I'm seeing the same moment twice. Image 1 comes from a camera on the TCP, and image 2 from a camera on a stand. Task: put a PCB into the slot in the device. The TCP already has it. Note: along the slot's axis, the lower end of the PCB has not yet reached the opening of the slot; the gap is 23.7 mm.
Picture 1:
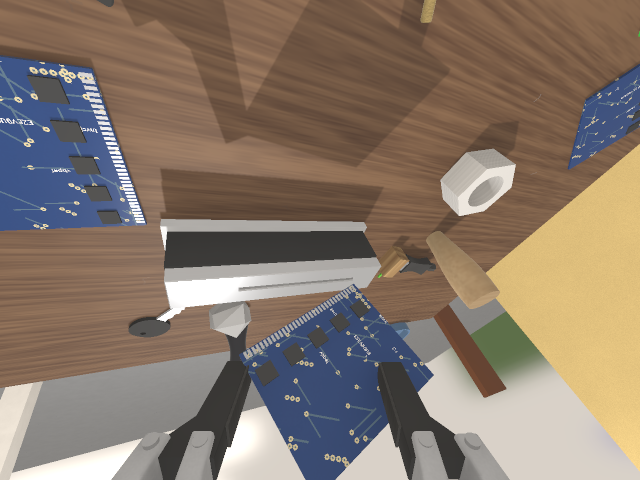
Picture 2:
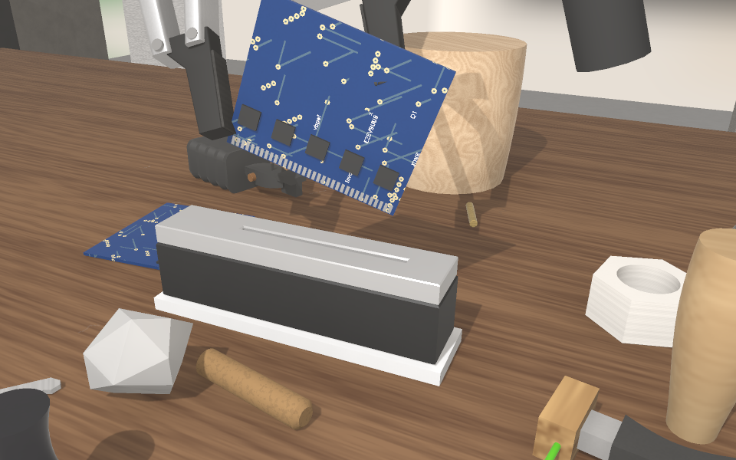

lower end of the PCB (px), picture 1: (303, 315)
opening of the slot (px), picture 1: (301, 283)
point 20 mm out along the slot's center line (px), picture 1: (310, 313)
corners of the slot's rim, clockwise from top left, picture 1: (241, 288), (352, 278), (351, 280), (241, 290)
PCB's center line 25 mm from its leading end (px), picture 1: (332, 356)
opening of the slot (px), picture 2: (320, 243)
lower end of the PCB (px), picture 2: (309, 178)
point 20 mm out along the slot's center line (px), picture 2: (319, 195)
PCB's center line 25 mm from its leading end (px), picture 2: (329, 121)
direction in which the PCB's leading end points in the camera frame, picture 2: [-0.33, 0.79, 0.52]
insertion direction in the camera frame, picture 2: [-0.01, 0.91, 0.42]
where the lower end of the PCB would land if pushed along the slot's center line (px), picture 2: (311, 233)
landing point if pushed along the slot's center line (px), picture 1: (292, 278)
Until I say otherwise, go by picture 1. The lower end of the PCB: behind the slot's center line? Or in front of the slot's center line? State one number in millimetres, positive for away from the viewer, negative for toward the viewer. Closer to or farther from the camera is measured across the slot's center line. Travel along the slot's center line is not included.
-8.5
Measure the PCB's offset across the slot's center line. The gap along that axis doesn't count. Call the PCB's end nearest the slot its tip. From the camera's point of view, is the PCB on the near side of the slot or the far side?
The near side.
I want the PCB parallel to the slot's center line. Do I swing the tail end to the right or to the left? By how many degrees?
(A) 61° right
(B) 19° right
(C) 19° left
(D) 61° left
C
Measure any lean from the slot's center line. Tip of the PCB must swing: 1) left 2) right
2
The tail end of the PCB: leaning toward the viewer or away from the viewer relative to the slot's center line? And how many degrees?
8° away
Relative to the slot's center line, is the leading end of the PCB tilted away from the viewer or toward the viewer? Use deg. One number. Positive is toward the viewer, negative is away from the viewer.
+8
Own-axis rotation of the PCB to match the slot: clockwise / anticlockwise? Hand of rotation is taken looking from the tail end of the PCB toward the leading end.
clockwise
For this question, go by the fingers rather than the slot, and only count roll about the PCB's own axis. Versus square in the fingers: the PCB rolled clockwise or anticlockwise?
clockwise
